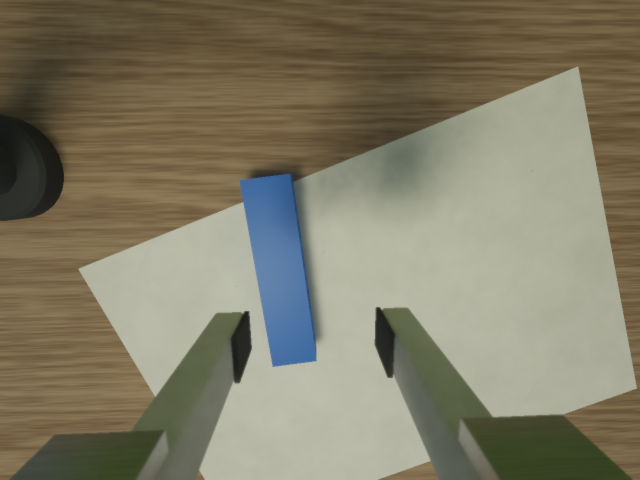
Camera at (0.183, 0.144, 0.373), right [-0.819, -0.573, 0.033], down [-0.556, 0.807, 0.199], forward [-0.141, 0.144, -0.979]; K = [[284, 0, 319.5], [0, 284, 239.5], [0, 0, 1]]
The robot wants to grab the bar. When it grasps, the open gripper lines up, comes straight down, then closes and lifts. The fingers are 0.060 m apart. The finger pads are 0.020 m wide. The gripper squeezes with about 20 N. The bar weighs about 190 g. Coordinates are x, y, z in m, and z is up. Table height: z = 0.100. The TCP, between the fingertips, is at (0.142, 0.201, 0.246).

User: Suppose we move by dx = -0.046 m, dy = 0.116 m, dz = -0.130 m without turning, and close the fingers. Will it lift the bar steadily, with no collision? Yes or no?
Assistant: No

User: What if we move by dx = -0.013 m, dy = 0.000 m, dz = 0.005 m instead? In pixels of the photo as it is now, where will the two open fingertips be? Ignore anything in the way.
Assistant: (273, 349) and (399, 345)

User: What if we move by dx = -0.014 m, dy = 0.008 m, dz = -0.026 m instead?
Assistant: (272, 329) and (374, 326)
